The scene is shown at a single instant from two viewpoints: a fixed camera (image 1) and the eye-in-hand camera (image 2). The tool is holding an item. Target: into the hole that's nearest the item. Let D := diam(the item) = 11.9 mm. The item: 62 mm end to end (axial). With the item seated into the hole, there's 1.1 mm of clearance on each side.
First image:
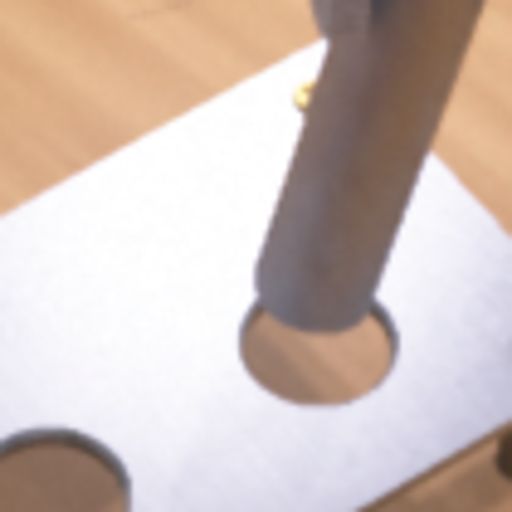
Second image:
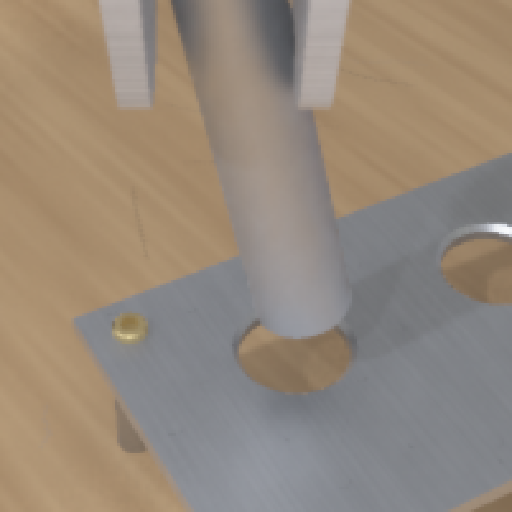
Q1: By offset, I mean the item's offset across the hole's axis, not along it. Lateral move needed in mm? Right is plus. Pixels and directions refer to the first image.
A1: 1 mm
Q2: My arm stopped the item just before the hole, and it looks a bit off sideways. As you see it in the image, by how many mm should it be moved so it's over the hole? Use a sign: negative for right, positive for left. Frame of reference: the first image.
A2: -1 mm
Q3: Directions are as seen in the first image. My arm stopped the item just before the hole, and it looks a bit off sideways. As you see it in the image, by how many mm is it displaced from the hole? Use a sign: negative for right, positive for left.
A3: +1 mm
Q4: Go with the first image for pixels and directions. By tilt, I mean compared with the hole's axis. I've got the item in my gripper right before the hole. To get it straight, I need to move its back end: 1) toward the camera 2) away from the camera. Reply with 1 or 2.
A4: 1
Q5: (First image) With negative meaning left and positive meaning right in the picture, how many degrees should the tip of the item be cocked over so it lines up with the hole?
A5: 10.4°
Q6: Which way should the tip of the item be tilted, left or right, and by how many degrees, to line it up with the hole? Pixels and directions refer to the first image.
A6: Right, 10.4 degrees
